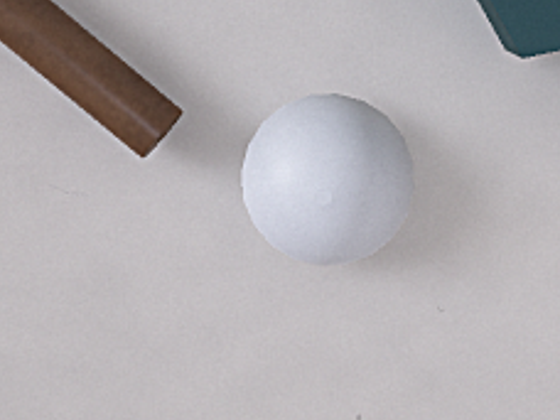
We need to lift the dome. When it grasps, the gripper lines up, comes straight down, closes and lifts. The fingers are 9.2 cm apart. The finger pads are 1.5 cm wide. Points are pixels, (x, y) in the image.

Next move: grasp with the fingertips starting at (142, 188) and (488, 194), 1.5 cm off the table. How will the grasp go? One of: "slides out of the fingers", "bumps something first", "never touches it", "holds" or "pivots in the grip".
slides out of the fingers
